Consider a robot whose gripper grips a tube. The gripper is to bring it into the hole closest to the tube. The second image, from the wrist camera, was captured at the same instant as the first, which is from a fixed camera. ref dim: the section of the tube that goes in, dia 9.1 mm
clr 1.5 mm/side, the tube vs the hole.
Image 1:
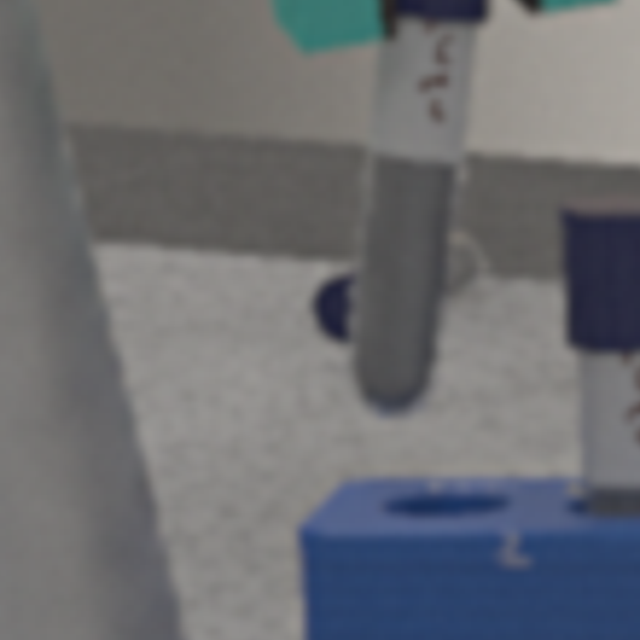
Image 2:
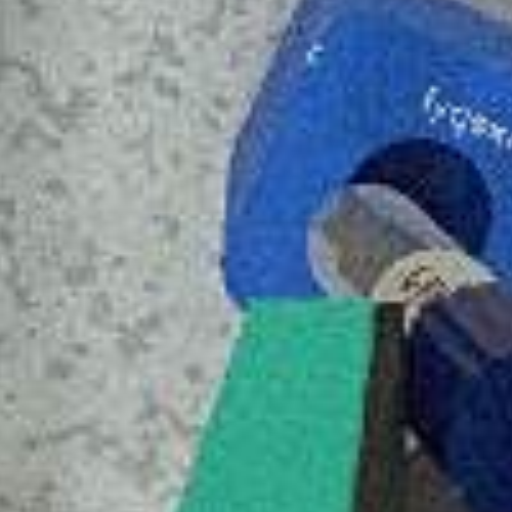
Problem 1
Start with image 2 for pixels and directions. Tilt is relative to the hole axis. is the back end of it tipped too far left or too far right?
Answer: right
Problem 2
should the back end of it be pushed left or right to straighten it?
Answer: left
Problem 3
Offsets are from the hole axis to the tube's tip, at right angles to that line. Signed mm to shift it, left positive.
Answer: -5.1 mm
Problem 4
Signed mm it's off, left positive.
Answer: 5.1 mm
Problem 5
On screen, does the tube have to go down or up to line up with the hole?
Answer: Down
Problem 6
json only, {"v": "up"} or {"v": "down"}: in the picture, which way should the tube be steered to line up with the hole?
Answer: {"v": "down"}
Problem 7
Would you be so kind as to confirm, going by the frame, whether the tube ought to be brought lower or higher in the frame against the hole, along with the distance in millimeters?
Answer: Lower, 0.6 mm
